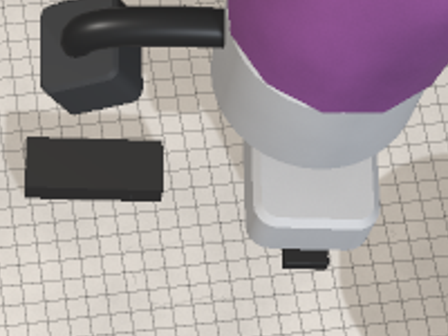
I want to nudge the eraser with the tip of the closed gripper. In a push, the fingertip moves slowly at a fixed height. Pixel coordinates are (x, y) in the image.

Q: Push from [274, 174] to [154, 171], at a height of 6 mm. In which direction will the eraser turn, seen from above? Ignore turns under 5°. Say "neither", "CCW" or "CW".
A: neither
